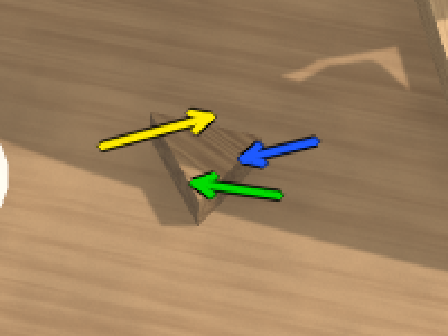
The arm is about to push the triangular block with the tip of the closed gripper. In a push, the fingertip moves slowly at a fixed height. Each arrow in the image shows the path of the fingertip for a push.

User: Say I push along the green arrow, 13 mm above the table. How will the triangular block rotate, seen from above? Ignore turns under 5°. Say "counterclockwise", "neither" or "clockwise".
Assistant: clockwise
